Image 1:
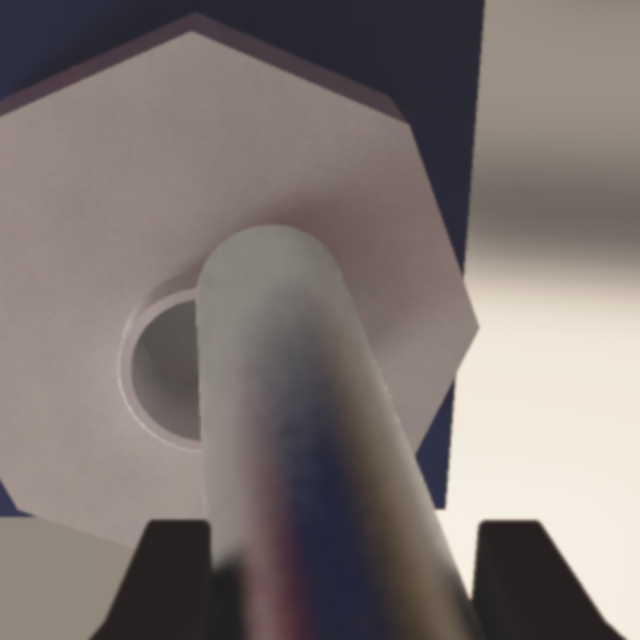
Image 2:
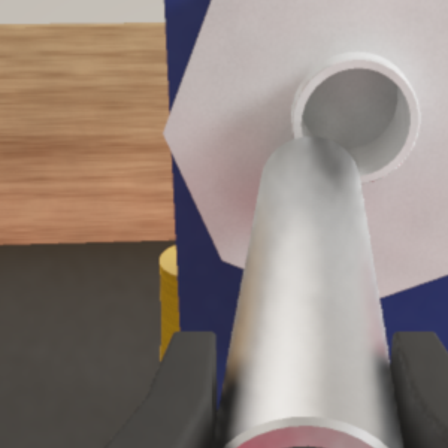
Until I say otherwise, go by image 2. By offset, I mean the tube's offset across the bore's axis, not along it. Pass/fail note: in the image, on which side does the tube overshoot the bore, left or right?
Left

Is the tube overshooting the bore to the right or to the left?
left

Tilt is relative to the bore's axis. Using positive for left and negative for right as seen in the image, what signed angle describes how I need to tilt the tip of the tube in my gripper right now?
1.9°

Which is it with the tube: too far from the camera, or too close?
Too far from the camera, 11.1 mm.
